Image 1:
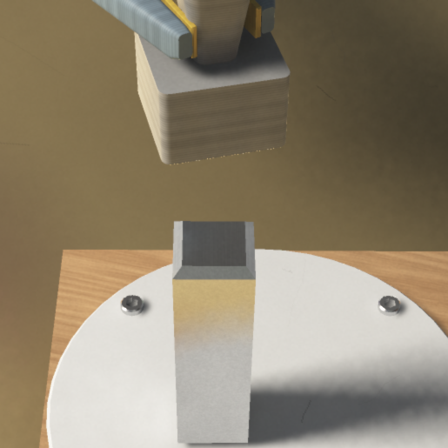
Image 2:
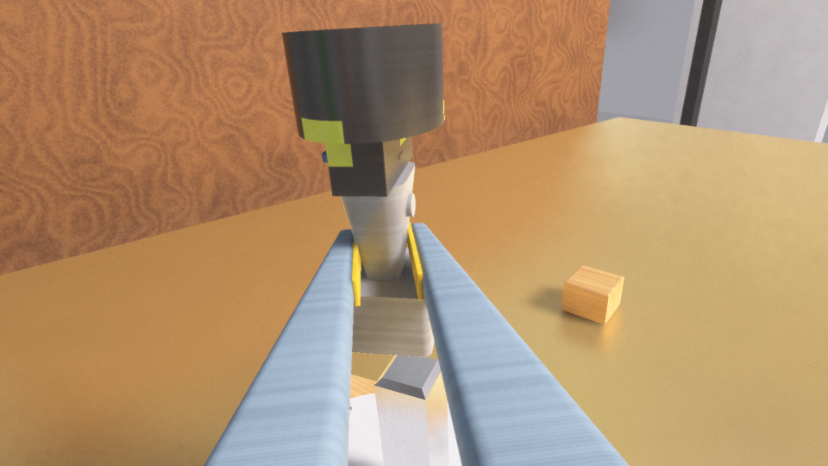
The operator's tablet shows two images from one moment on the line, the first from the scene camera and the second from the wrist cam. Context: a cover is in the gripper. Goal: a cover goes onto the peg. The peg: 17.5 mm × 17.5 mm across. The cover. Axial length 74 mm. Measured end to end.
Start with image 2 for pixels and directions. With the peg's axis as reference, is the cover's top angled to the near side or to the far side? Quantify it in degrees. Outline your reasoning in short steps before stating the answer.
If it were straight, the cover would be seen about 54° from end-on
It's seen about 54° from end-on
Its top leans 54 - 54 = 0°
So: 0 deg
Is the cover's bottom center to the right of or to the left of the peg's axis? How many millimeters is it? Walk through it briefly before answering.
Bottom at [391, 324], peg at [410, 368]
Gap along the axis ≈ 25.1 mm
Pushed straight on, it lands at [398, 393]
Its miss has a component of 14.5 px left
Scale that way ≈ 3.25 px/mm
Offset = 14.5 / 3.25 = 4.5 mm
So: 4.5 mm left
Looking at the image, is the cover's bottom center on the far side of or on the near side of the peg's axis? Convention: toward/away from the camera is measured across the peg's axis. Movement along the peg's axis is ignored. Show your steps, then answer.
Image 2: bottom at [391, 324], peg at [410, 368]
Image 1: bottom at [210, 117], peg at [214, 243]
Let g be the gap along the axis, d the offset away from image 2's camera, and s the offset to the right in image 2
s ≈ -4.5 mm
In image 2 it looks 12.0 mm out along the axis: 0.75 g + 0.67 d + 0.01 s = 12.0
In image 1 it looks 25.5 mm out along the axis: 0.71 g - 0.62 d - 0.34 s = 25.5
Solving: g = 25.0 mm, d = -10.0 mm
So: Near side
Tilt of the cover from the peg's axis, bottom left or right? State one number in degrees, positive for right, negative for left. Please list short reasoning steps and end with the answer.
Bottom at [391, 324]
50 mm back along its center line: [374, 143]
If it were straight, that would be at [373, 143]
The difference has a component of 1.1 px right
At about 4.42 px/mm, that's 1.1 / 4.42 = 0.2 mm
Its top leans asin(0.2 / 50) = 0° that way
So: 0
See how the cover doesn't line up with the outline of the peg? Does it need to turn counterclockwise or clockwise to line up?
clockwise
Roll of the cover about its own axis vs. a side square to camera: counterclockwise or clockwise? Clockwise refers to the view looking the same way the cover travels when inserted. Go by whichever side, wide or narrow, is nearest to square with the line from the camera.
Clockwise
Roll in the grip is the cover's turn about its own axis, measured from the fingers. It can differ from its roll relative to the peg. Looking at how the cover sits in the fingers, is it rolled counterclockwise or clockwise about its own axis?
Clockwise
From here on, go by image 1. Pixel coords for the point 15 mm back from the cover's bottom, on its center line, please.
[210, 55]
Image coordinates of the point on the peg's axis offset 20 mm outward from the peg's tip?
[214, 172]
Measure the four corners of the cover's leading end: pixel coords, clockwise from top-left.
[136, 88], [253, 72], [287, 147], [163, 167]
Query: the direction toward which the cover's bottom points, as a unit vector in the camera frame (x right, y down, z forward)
[-0.05, 0.66, 0.75]
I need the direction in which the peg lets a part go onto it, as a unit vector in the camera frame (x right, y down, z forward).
[-0.06, 0.66, 0.75]
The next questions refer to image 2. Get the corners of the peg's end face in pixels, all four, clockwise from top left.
[400, 350], [437, 359], [421, 388], [382, 377]
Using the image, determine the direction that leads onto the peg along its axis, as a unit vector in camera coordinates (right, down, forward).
[0.06, 0.91, 0.42]
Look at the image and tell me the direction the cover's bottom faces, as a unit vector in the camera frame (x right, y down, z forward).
[0.05, 0.91, 0.42]
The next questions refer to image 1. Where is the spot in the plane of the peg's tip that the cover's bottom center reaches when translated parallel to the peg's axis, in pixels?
[210, 207]
